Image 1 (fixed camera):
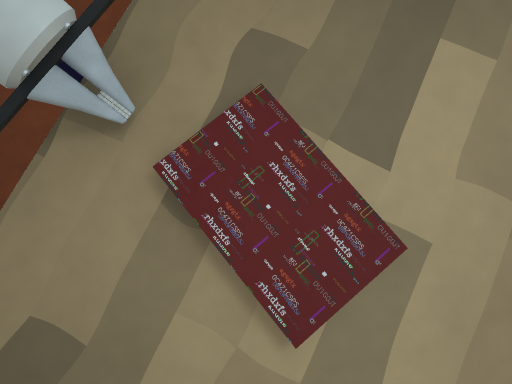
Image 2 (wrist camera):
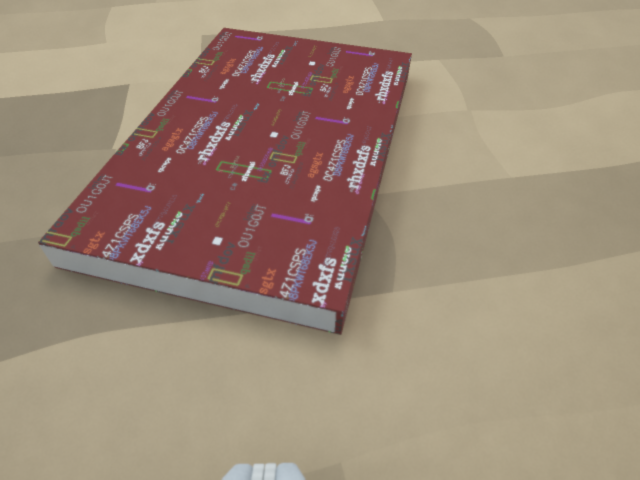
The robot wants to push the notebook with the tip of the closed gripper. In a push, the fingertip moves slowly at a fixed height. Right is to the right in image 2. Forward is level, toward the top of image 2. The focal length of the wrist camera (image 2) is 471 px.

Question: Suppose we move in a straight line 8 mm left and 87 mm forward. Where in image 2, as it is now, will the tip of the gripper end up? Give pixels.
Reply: (262, 202)

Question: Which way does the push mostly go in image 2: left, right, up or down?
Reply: up

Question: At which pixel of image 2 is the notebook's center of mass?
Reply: (266, 140)

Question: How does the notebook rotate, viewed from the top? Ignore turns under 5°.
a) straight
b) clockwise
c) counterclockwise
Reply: a

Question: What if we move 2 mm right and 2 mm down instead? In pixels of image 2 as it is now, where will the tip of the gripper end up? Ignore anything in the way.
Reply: (274, 476)

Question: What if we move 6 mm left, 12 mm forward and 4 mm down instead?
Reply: (244, 427)

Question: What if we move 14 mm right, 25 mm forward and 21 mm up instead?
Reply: (326, 330)

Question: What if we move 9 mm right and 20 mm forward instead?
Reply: (305, 389)
